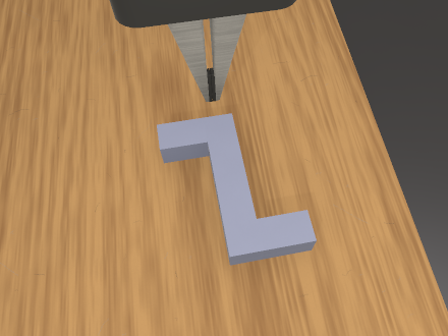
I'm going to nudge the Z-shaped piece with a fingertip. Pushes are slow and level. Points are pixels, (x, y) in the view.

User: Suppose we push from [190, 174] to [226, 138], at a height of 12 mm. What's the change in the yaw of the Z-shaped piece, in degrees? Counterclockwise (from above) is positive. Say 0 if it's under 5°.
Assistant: -16
